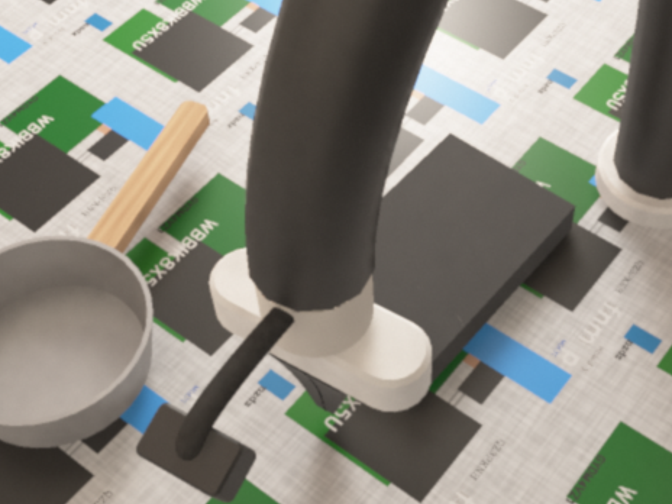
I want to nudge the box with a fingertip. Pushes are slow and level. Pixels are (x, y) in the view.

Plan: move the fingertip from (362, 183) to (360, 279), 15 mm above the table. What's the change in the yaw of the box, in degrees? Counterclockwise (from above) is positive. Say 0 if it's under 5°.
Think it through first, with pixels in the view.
In the view, it goes mostly down.
The center of mass is at (434, 256).
The push's line passes left of the center of mass.
Pushing down, left of the center of mass, turns it counterclockwise.
Answer: 21
